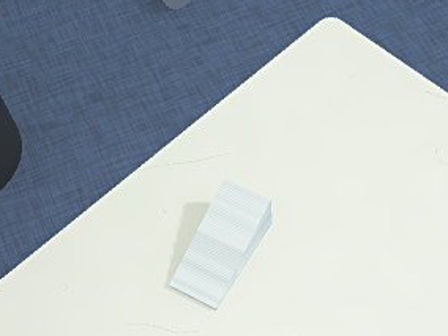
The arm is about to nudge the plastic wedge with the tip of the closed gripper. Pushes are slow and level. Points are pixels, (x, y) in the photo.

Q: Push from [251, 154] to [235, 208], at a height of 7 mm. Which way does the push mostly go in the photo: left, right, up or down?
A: down

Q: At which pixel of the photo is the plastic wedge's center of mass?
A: [228, 236]

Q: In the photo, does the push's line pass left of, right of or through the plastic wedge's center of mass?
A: Through it

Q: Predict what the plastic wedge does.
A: It slides along with almost no turn.
